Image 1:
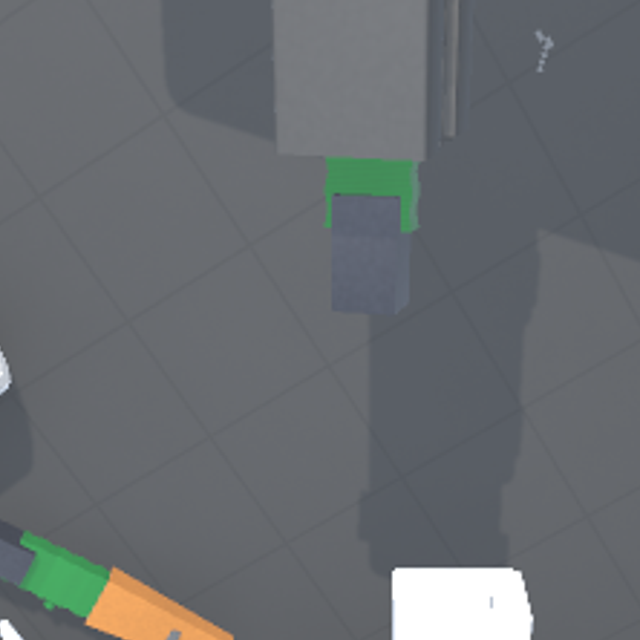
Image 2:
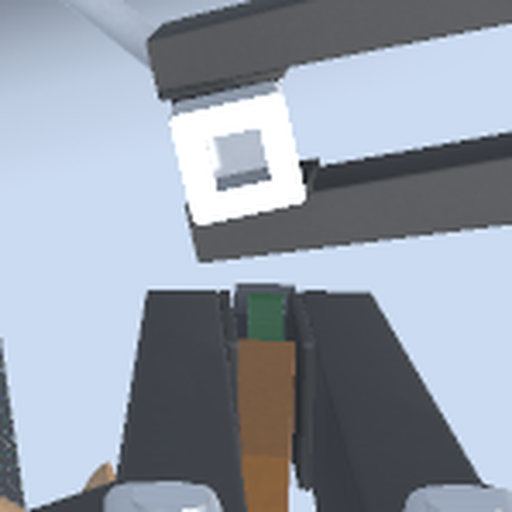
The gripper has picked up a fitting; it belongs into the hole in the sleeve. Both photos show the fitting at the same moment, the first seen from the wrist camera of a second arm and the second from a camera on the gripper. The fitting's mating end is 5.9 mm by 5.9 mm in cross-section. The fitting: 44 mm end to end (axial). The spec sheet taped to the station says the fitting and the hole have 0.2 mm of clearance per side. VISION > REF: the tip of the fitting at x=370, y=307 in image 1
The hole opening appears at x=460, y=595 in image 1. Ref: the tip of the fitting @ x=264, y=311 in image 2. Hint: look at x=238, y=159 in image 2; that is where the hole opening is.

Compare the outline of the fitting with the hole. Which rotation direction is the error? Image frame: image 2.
Clockwise
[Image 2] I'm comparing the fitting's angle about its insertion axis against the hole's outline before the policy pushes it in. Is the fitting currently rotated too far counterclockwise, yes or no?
No.
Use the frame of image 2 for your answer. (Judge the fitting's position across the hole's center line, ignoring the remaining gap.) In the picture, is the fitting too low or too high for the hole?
It's too low in the picture.
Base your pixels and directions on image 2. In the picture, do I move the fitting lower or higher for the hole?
Move it higher in the picture.
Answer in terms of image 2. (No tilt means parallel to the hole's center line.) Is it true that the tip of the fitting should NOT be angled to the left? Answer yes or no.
no
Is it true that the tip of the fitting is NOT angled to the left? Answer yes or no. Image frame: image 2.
yes
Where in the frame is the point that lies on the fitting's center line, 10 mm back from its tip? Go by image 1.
x=372, y=195
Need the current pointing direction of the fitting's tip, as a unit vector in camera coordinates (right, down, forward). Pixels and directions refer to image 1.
[-0.02, 0.93, 0.36]
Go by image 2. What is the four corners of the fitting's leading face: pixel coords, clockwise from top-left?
x=235, y=282, x=295, y=283, x=293, y=340, x=233, y=339
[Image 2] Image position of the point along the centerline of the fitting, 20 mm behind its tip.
x=264, y=380
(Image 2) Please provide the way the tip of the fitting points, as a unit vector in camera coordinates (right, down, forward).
[0.08, -0.23, 0.97]
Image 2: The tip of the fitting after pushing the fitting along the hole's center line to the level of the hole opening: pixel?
x=253, y=236
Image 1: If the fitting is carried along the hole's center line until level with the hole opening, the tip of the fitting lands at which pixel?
x=366, y=593
